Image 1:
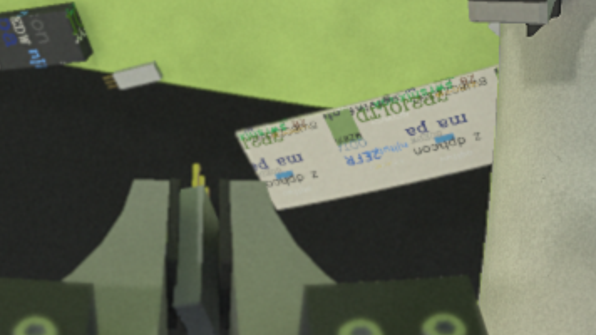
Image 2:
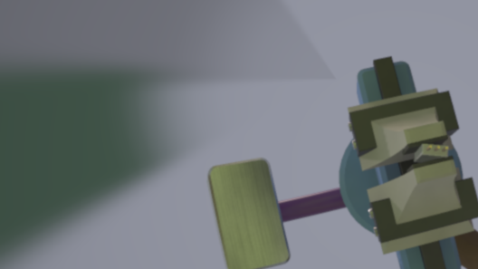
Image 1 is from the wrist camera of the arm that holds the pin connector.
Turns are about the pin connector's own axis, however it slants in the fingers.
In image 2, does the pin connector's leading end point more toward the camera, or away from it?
Toward

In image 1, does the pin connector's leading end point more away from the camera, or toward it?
Away

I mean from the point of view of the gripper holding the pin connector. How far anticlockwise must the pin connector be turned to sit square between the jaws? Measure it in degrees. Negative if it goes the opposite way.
-18

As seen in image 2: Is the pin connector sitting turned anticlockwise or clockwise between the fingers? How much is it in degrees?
Clockwise, 18°

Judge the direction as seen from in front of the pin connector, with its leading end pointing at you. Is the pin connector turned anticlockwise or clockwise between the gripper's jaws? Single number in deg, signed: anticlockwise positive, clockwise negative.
-18

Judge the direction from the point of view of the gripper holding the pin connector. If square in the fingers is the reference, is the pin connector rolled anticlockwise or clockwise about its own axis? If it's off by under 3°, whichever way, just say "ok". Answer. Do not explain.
Anticlockwise
